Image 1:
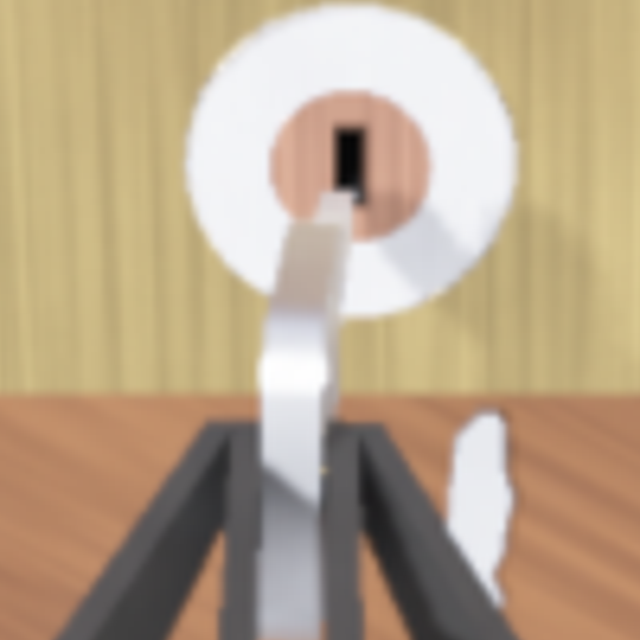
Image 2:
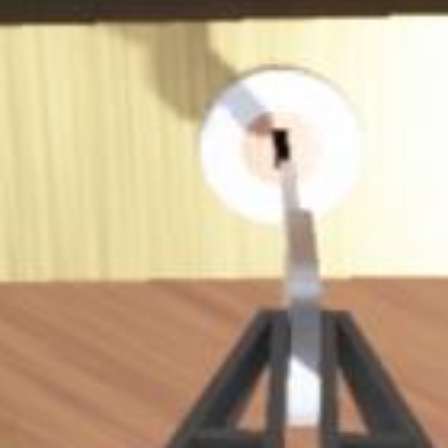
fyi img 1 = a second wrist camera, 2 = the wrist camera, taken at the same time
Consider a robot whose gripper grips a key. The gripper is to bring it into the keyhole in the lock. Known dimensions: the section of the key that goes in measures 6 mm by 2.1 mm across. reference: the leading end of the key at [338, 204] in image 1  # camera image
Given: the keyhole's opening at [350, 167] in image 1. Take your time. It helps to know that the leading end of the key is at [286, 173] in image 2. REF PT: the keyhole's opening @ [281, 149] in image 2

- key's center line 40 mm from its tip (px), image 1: [300, 436]
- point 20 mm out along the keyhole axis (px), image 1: [348, 273]
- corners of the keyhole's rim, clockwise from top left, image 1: [332, 124], [367, 124], [368, 208], [333, 209]
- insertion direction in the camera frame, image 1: [0.06, -0.27, 0.96]
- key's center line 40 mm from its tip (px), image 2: [301, 318]
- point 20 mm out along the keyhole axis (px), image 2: [280, 203]
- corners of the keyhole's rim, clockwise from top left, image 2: [272, 128], [290, 127], [291, 169], [273, 170]
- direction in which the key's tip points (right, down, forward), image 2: [-0.02, -0.34, 0.94]
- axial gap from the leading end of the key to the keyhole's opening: 8.5 mm
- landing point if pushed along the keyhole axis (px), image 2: [287, 151]
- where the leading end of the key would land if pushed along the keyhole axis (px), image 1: [339, 162]

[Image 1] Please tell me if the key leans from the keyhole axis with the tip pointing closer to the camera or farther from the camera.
farther

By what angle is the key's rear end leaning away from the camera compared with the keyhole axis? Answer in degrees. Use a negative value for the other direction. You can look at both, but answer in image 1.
-2.2

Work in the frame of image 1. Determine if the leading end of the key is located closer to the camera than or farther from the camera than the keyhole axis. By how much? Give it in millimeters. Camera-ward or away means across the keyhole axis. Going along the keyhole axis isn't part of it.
closer, 0.3 mm

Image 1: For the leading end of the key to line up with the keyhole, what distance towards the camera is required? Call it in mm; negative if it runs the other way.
-0.3

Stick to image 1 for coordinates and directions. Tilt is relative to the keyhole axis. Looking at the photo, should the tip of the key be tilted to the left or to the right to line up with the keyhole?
To the left.

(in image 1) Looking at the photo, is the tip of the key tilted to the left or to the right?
To the right.

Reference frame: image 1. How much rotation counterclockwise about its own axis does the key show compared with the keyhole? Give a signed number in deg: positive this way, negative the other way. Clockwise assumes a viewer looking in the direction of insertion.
-2.1

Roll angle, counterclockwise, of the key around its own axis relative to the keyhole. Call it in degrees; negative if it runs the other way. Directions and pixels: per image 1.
-2.1
